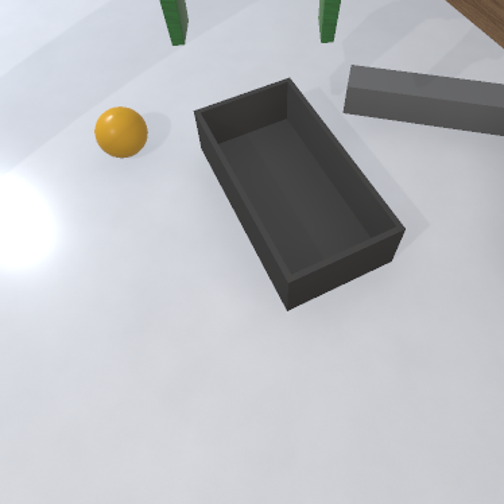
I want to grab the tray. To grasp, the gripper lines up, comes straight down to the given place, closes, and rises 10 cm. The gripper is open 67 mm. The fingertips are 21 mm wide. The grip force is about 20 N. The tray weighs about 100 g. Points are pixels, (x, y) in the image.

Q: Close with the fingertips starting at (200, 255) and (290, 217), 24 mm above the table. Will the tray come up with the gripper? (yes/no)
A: yes
